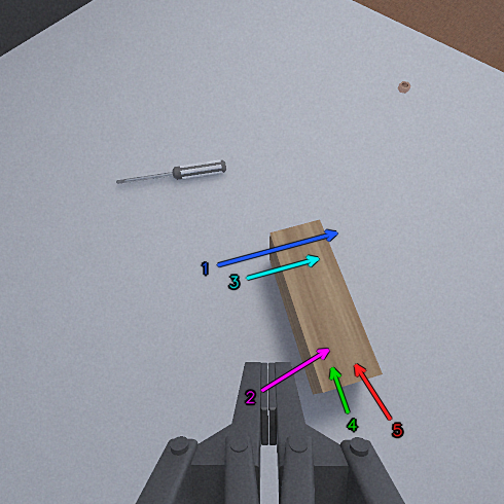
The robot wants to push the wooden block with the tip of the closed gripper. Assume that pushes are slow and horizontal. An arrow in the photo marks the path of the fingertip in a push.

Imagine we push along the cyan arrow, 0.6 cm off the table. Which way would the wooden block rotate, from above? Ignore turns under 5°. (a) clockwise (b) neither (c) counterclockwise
a
